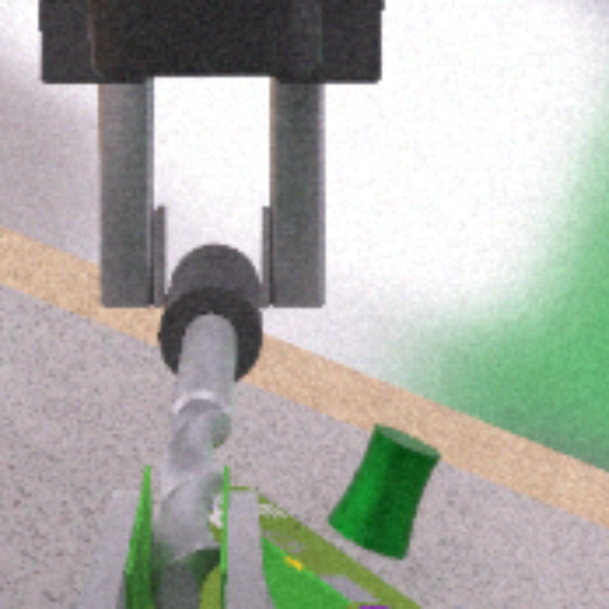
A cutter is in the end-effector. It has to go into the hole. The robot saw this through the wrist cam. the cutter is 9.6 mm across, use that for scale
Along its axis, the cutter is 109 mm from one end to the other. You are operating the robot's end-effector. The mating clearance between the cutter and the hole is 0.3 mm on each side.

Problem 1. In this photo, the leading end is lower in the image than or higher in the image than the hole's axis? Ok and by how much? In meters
higher, 0.0021 m
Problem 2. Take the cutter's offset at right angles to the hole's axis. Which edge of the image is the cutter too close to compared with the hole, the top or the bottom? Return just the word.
top
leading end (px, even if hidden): [210, 338]
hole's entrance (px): [210, 338]
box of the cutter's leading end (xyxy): [190, 317, 231, 358]
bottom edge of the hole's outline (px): [210, 364]
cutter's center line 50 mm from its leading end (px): [200, 425]
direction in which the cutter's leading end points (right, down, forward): [0.04, -0.11, 0.99]
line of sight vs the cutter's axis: 15 degrees
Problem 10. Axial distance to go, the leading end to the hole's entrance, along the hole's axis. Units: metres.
Unclear from nearly end-on: about 0.0050 to 0.0320 m. A look from the side would help.
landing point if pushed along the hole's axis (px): [211, 327]
